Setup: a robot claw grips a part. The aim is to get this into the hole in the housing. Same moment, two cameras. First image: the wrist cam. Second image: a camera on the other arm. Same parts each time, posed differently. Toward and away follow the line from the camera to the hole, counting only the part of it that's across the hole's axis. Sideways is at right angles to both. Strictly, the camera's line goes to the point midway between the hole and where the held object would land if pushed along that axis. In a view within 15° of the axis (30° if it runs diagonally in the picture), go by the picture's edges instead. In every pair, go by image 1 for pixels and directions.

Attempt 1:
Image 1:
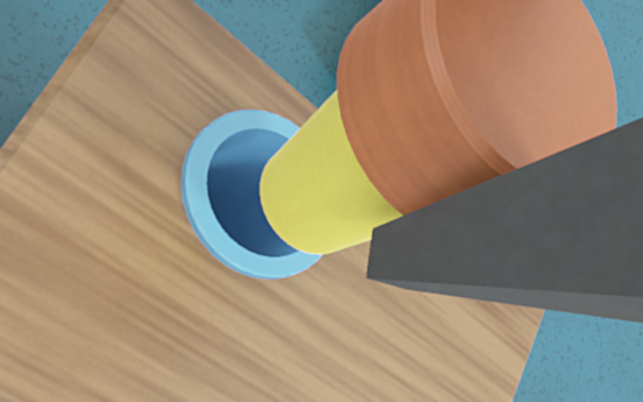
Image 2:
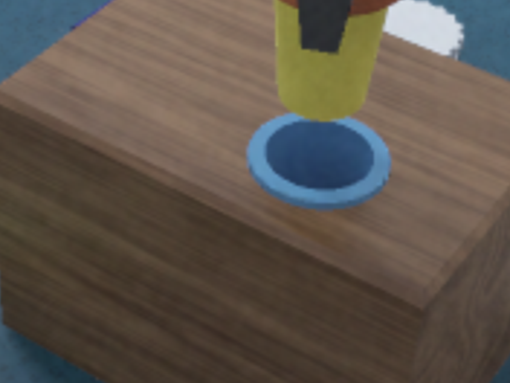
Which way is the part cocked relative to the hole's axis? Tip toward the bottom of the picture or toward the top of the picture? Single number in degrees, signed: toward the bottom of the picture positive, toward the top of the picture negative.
4

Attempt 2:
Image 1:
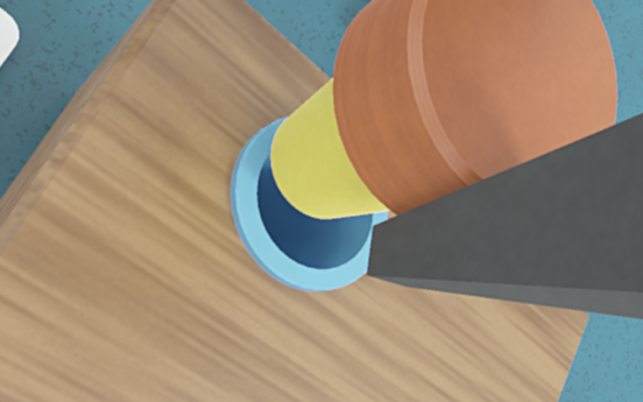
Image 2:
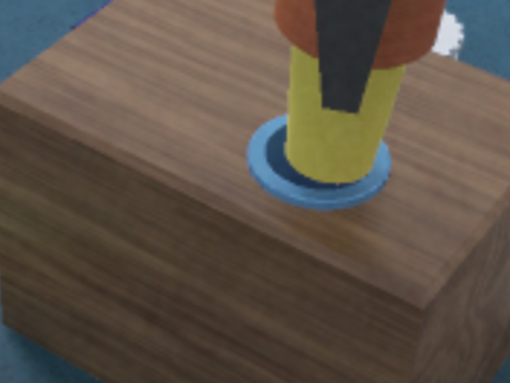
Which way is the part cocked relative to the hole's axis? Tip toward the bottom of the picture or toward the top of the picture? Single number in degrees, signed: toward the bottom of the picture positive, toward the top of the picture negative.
0

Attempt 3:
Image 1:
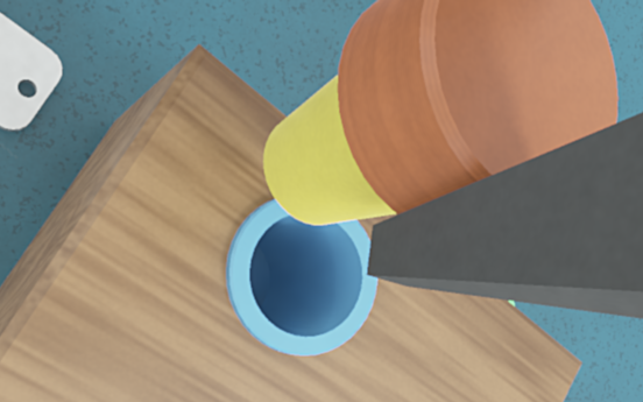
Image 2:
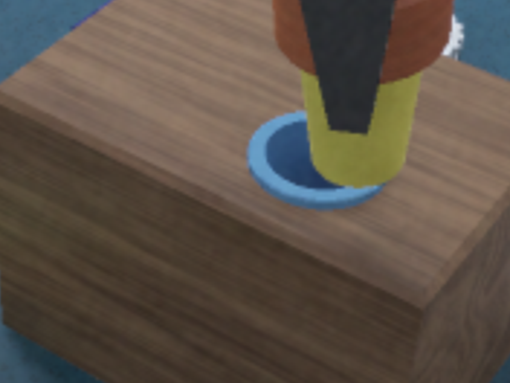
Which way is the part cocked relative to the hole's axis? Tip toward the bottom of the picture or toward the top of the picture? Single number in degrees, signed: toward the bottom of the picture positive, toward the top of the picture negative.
5

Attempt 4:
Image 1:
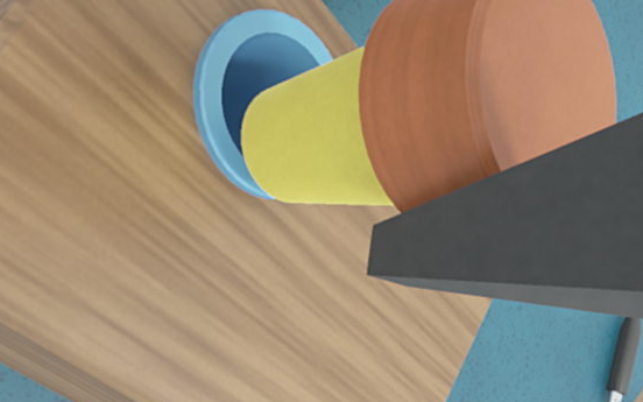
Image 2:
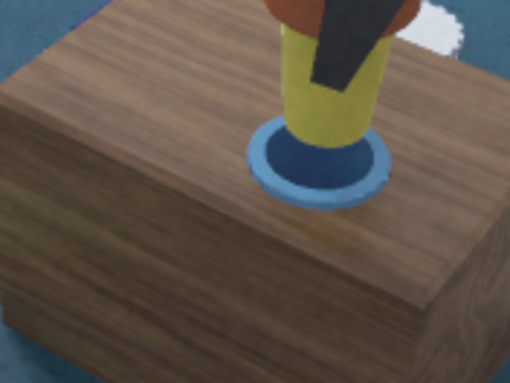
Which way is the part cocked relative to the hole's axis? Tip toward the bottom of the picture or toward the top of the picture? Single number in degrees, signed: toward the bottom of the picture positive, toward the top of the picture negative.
3

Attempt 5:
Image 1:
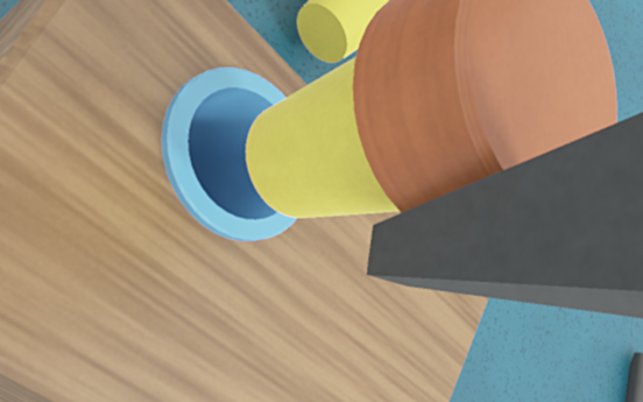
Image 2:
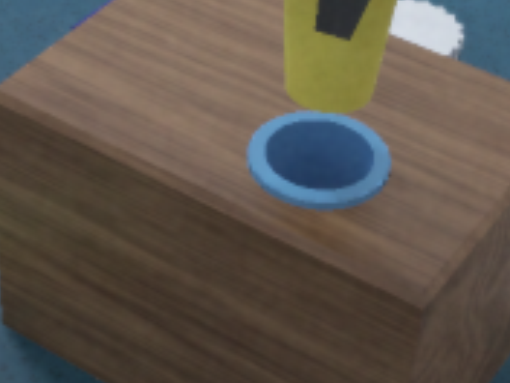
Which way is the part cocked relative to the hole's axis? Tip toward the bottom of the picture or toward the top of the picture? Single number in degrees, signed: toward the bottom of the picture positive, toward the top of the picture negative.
0

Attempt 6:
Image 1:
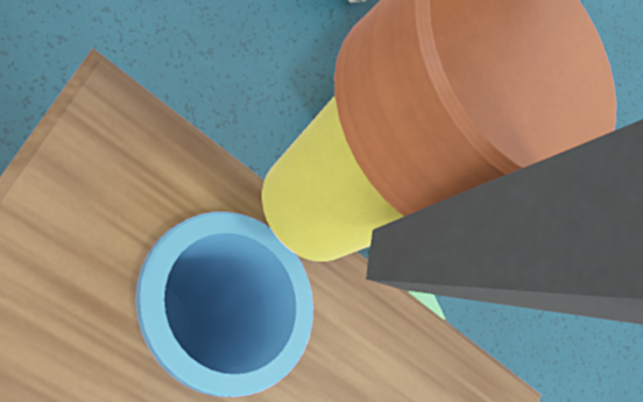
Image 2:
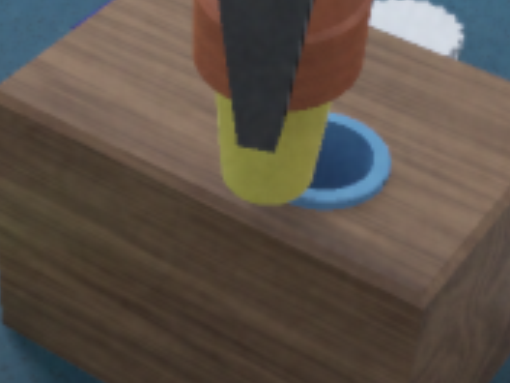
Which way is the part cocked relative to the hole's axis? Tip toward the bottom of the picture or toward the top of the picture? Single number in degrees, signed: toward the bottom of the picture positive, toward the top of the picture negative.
7
